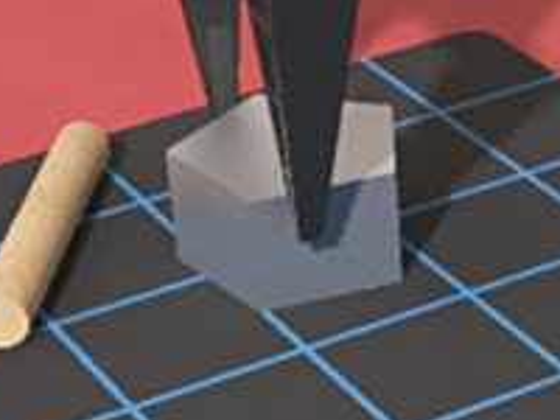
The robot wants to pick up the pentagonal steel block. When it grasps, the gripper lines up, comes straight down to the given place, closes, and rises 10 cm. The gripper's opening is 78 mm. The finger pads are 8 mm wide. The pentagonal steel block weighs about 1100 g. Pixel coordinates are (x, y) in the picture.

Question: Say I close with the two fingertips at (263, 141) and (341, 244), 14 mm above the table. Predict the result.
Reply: A finger hits the pentagonal steel block on the way in.
